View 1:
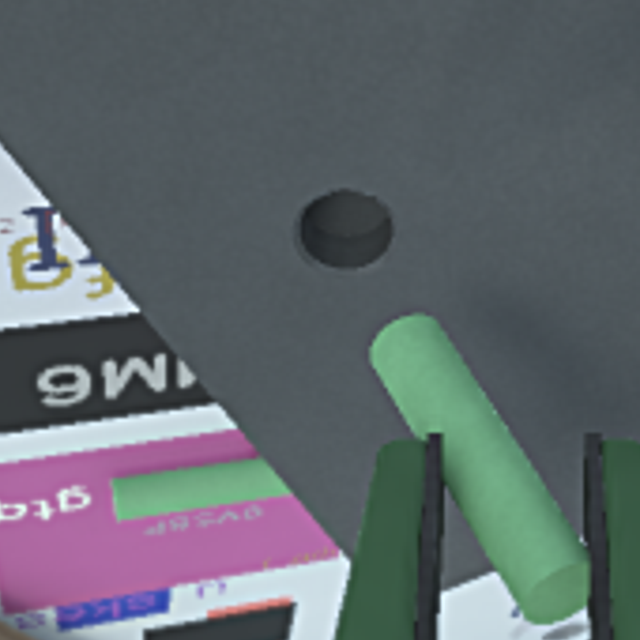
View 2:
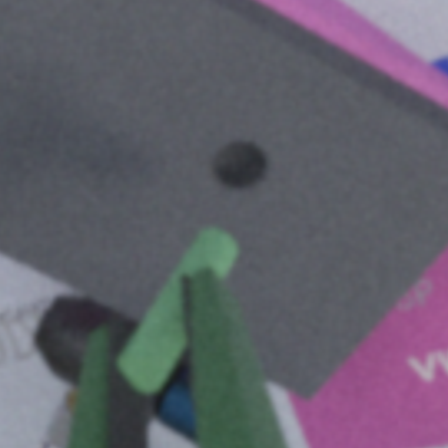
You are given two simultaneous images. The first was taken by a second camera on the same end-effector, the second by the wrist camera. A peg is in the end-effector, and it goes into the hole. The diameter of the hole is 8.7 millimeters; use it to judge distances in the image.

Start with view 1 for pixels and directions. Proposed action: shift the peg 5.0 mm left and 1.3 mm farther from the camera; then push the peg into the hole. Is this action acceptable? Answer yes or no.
No. Swing the peg's rear end 21° left and 5° closer to the camera, pivoting on its leading end. Then make that move, and slide it straight in.

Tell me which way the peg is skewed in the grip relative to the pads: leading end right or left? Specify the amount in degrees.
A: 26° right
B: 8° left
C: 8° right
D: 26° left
D
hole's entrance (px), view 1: [346, 234]
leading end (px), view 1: [406, 345]
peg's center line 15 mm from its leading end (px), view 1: [482, 466]
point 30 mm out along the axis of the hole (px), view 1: [346, 450]
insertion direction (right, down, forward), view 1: [-0.08, -0.65, 0.75]
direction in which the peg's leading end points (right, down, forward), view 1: [-0.44, -0.66, 0.61]
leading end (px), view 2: [216, 246]
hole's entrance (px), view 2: [239, 166]
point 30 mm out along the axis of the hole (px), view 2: [243, 267]
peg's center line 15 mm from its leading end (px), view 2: [178, 309]
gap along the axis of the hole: 18.5 mm
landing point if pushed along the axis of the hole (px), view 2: [216, 186]
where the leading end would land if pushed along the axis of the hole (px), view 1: [400, 221]
